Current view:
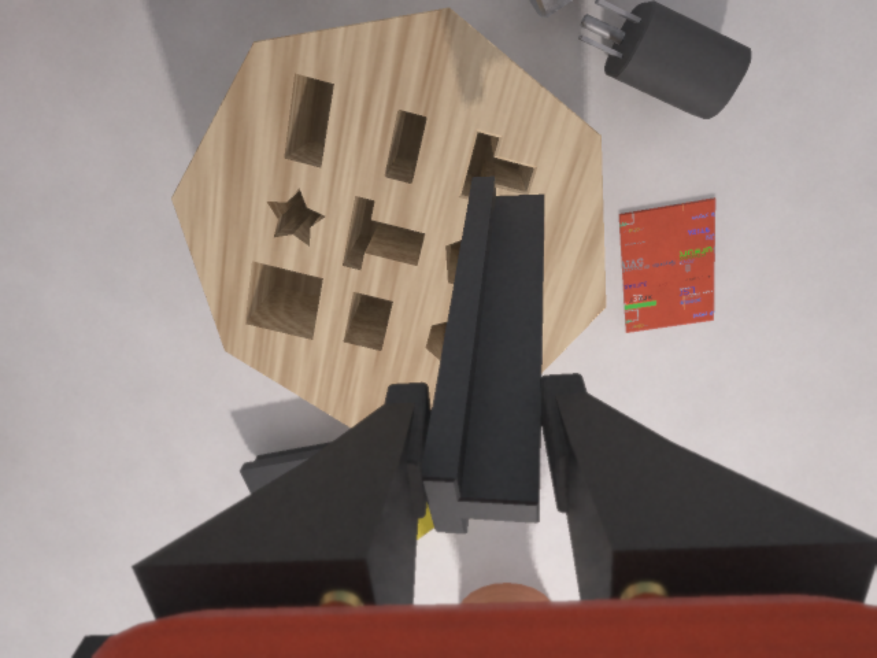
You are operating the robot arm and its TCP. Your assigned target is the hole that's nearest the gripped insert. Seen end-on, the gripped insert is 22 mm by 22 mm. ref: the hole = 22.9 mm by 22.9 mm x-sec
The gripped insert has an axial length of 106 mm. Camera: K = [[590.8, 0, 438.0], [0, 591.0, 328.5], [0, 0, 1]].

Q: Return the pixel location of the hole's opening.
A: [500, 172]
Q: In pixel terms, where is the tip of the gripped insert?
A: [509, 205]
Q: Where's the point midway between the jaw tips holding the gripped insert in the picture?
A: [485, 404]
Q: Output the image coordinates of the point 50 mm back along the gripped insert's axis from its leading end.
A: [500, 314]
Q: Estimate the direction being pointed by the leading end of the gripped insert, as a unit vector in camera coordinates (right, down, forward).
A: [0.13, -0.71, 0.69]
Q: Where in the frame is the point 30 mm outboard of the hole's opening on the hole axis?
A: [504, 192]
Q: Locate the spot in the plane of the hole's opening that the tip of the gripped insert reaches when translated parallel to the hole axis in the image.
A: [504, 184]
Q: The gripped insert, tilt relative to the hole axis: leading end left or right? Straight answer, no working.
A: Right
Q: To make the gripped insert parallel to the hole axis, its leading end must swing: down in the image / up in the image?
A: Down
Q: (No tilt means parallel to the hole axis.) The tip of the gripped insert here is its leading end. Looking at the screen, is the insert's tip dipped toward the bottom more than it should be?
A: No
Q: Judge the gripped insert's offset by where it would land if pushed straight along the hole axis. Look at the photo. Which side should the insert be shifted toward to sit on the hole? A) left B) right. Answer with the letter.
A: A
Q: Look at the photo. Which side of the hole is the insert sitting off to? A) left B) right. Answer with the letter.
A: B
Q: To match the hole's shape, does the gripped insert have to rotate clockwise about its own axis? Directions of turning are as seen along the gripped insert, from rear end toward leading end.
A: Yes
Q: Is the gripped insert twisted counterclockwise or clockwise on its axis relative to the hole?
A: Counterclockwise
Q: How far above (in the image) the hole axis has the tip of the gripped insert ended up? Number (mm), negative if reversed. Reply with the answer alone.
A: -4.3
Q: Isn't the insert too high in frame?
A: No
